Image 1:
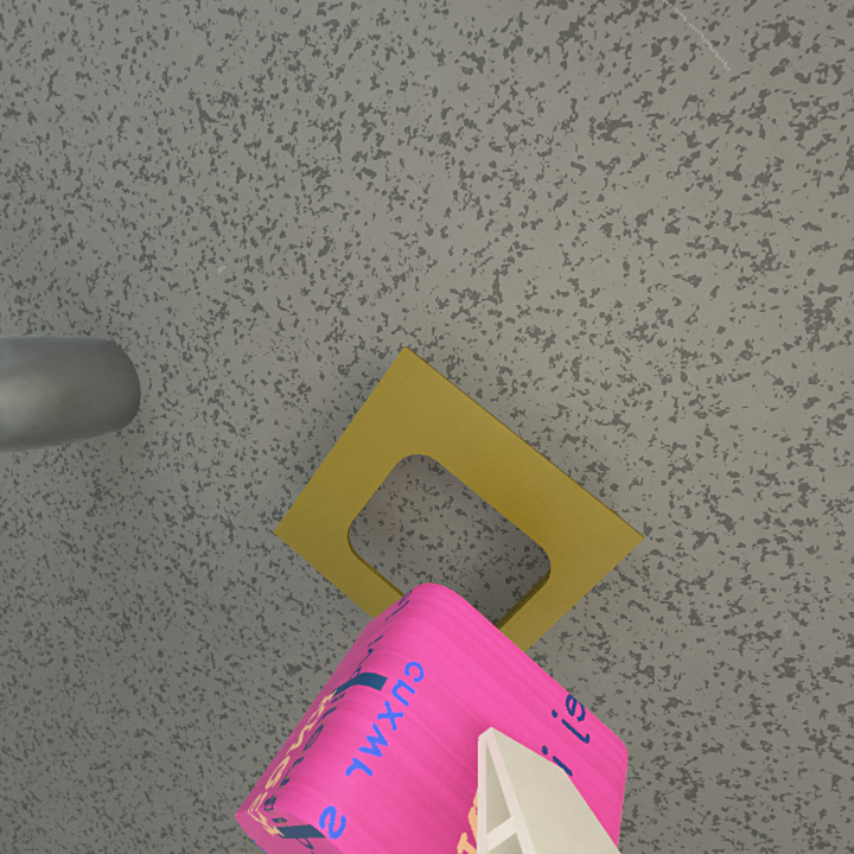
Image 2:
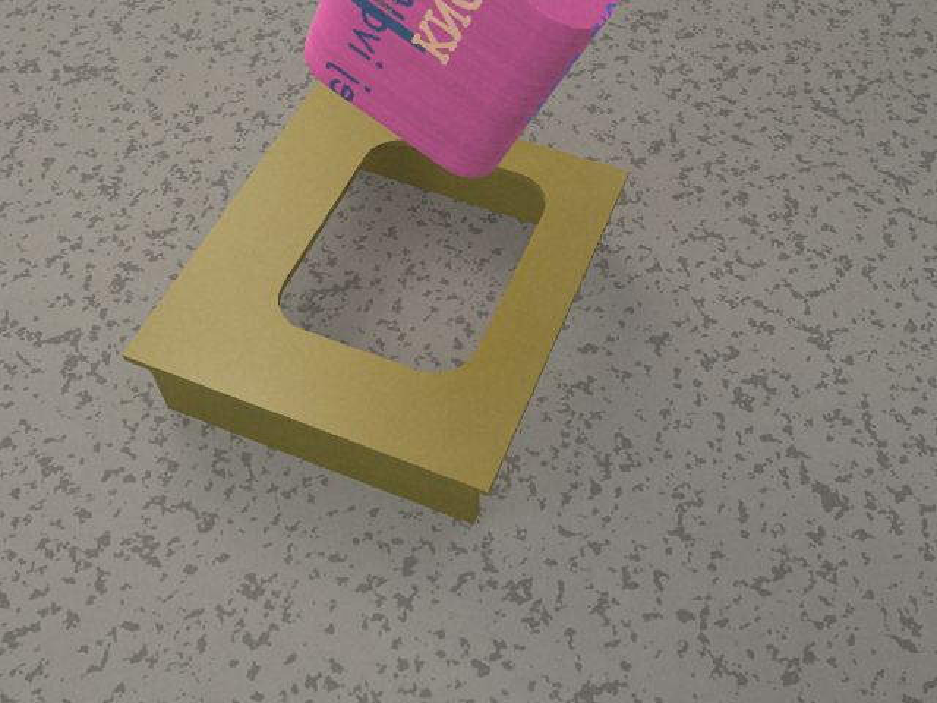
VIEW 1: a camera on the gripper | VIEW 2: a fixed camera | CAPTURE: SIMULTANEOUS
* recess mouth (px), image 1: (443, 552)
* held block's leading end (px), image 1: (480, 688)
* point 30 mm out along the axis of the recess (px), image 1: (419, 603)
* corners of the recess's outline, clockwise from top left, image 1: (413, 442), (564, 565), (472, 657), (337, 541)
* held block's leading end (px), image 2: (451, 38)
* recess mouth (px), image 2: (416, 247)
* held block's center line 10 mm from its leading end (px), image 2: (470, 5)
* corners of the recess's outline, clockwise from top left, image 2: (380, 131), (557, 184), (459, 385), (262, 315)
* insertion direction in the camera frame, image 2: [-0.01, 0.55, 0.83]
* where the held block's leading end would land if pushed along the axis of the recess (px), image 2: (452, 179)
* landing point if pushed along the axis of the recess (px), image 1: (497, 596)
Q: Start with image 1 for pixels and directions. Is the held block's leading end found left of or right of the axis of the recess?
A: right
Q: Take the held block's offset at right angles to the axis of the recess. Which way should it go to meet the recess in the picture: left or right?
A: Left
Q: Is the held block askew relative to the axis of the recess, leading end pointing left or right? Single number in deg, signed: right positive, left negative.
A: +9
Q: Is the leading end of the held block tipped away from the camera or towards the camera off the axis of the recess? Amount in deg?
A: 22° towards
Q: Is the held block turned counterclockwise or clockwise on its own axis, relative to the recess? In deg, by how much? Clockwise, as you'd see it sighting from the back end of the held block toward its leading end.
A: 3° clockwise
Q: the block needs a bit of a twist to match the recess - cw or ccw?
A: ccw
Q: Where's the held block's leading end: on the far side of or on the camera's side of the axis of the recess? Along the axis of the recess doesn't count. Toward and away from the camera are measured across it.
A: far side
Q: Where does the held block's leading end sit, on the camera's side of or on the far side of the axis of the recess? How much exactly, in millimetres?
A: 8 mm to the far side
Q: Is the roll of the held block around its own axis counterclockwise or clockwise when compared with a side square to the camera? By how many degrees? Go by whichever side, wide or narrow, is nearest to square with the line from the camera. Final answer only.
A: 24° clockwise
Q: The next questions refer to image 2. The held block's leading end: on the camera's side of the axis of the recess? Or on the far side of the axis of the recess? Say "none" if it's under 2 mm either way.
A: far side
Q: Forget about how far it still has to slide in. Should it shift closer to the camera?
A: Yes
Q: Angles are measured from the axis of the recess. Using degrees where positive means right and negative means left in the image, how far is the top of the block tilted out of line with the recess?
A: 21°
